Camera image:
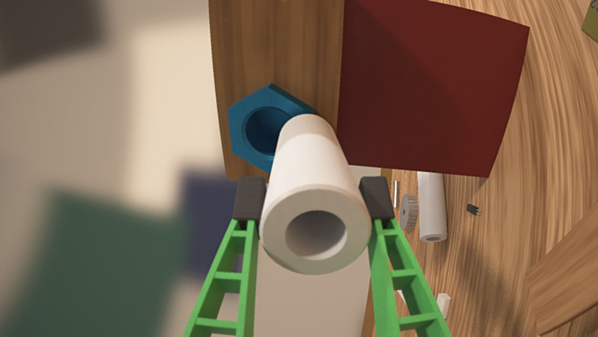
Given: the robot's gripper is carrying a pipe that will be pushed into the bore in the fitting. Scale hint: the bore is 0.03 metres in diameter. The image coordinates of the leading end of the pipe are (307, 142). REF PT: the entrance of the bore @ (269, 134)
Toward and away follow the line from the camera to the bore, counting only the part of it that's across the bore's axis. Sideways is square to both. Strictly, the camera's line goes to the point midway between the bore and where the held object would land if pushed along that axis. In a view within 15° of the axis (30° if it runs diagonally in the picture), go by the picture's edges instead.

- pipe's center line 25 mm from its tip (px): (308, 159)

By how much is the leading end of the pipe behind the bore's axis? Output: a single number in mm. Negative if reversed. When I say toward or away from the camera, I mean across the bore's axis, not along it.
-8.7

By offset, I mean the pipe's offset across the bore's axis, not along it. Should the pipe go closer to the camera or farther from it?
Farther
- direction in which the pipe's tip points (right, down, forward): [0.00, -0.37, 0.93]
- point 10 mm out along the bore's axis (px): (265, 142)
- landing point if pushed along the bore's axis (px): (308, 135)
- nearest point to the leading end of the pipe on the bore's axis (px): (266, 140)
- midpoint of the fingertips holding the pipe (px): (312, 188)

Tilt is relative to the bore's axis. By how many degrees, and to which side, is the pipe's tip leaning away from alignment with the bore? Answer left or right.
4.3 degrees, left

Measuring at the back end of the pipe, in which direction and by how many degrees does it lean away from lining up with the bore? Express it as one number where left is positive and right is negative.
-4.3°
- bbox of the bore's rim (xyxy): [244, 109, 295, 157]
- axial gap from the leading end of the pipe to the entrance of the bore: 7.5 mm

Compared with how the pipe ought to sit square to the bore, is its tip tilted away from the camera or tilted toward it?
Away from the camera

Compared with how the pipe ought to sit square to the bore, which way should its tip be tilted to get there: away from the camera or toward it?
Toward it
